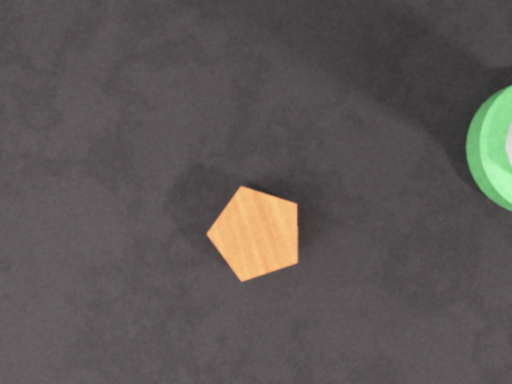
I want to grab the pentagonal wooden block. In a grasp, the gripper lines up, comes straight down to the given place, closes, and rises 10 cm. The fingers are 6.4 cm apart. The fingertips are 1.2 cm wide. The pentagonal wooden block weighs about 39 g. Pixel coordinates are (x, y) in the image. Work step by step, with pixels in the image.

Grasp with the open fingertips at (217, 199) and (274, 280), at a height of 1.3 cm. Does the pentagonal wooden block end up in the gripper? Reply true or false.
Way in: clear.
The fingers overlap it by 1.7 cm from their tips.
Width at the pads: 4.9 cm
Once gripped, the pads press on it about 20° from head-on.
Weight: about 39 g
Center of mass: (256, 231), 0.9 cm horizontally from the middle of where it's gripped
The pads can hold that.
Answer: true
